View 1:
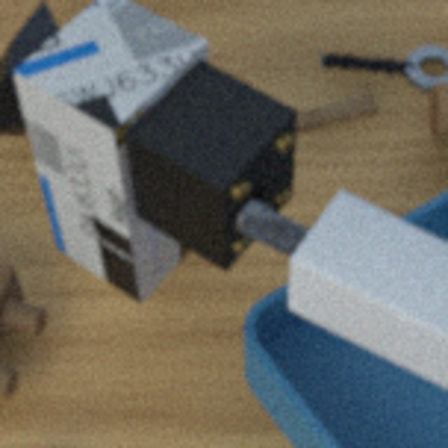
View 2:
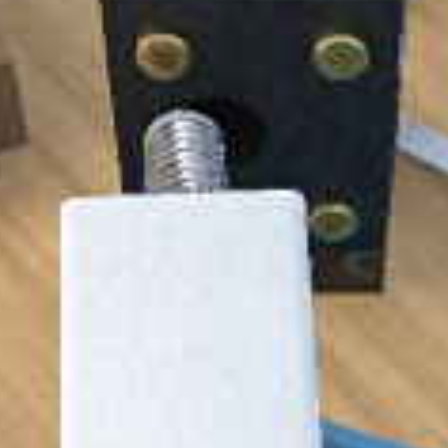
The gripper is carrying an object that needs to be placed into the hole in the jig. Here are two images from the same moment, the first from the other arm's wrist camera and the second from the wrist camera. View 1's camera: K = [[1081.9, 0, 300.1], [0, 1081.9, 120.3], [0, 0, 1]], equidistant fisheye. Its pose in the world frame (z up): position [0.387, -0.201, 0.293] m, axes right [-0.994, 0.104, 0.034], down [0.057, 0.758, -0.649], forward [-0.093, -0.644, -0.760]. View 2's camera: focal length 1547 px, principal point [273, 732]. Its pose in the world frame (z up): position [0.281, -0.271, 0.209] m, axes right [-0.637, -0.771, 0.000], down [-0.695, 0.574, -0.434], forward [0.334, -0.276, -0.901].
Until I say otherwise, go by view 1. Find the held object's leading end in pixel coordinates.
[246, 215]
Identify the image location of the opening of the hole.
[252, 202]
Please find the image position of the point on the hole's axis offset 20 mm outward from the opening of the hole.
[326, 246]
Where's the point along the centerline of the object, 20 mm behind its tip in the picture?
[324, 255]
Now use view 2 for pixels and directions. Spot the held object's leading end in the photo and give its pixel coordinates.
[183, 140]
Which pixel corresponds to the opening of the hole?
[219, 134]
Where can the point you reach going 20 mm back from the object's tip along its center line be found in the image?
[189, 298]
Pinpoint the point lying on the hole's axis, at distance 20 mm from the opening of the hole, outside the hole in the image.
[214, 291]
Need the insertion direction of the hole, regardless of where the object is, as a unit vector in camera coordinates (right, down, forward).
[0.01, -0.90, 0.43]
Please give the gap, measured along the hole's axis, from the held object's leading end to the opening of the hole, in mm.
0.9
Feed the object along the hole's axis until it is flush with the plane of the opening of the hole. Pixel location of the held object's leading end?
[183, 134]
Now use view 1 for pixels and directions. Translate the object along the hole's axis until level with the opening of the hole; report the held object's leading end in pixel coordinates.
[242, 213]
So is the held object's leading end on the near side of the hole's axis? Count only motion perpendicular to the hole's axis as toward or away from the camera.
Yes
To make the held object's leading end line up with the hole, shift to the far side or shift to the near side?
Far side
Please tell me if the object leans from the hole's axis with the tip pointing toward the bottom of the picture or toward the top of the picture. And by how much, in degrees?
3.1° down
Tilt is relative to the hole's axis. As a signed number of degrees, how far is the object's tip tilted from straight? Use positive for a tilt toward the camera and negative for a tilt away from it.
+1.8°
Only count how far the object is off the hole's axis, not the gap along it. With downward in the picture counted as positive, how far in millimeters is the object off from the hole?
+3.1 mm
